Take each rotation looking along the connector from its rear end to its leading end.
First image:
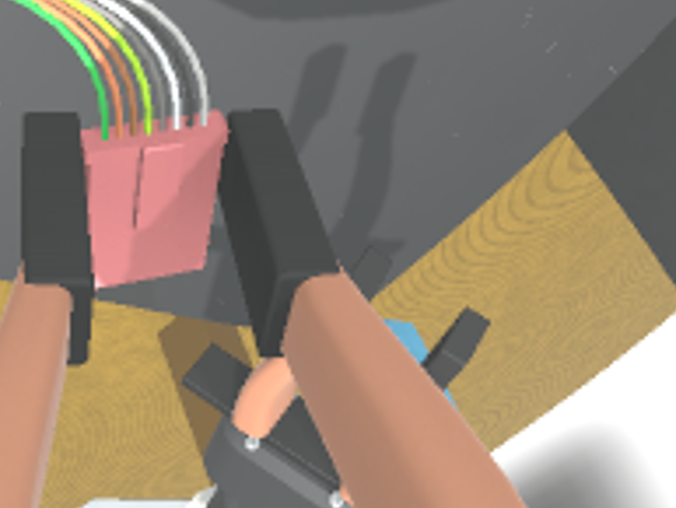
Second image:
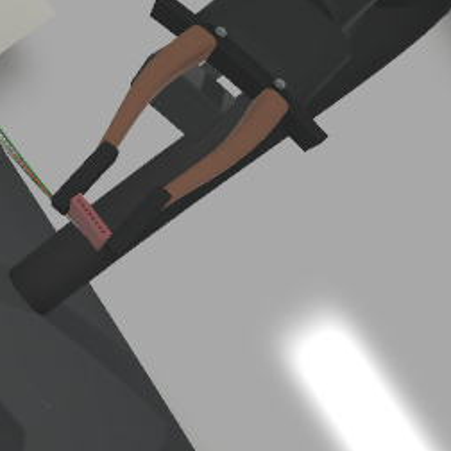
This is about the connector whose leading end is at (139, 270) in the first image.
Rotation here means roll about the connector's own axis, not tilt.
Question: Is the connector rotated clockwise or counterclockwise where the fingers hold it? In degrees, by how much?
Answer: counterclockwise, 13 deg
